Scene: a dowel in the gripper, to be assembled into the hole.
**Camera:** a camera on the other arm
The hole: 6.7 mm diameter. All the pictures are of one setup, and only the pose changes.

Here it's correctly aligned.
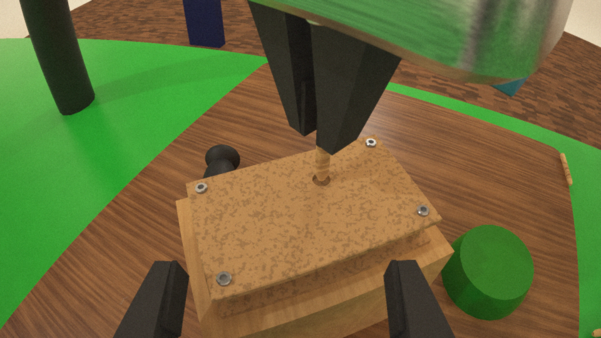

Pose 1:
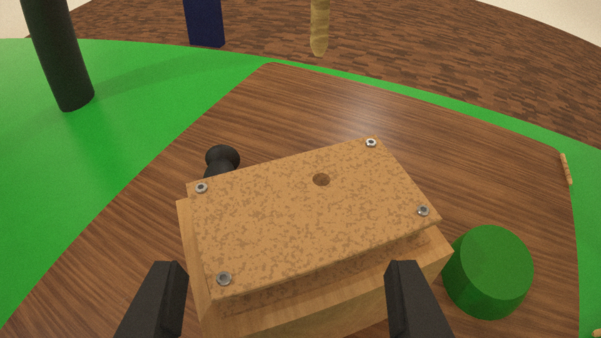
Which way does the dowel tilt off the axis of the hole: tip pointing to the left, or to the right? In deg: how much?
0 deg
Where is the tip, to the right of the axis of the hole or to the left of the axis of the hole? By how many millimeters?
Left, 2.9 mm
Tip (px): (318, 54)
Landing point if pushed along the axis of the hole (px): (314, 169)
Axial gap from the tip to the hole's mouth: 46.6 mm

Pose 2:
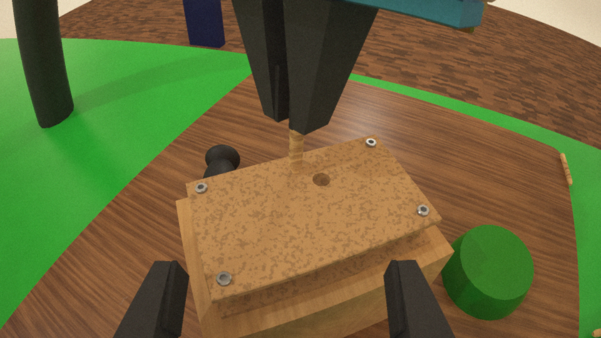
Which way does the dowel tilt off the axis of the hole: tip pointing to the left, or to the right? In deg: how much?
Left, 2 deg
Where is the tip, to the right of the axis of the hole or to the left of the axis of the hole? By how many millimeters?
Left, 9.6 mm
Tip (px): (295, 171)
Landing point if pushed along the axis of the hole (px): (295, 172)
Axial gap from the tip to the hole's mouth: 0.6 mm

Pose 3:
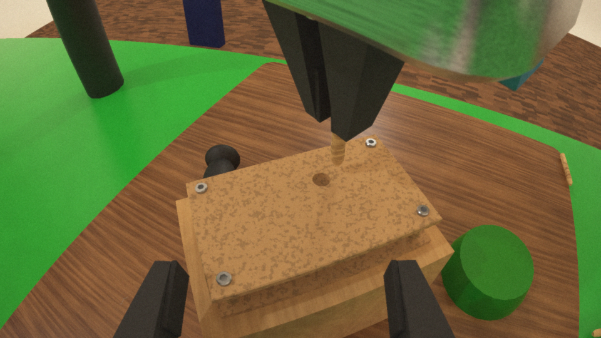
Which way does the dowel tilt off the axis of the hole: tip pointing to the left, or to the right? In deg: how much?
Right, 1 deg
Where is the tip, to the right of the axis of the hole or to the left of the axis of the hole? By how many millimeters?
Right, 5.1 mm
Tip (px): (336, 164)
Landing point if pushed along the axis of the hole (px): (336, 171)
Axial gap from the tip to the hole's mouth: 3.7 mm
